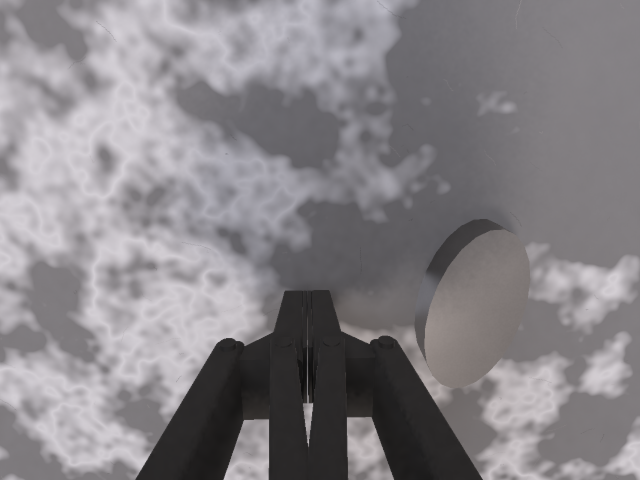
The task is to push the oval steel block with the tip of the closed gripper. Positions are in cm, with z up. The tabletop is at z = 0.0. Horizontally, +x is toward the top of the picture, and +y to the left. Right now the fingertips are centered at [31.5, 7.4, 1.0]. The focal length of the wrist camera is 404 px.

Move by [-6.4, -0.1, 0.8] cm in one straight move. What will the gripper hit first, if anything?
Nothing

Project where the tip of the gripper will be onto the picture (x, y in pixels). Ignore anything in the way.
[312, 465]

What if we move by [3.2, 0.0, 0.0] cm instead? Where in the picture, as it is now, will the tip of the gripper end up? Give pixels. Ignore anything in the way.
[306, 232]

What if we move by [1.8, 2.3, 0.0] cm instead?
[242, 269]
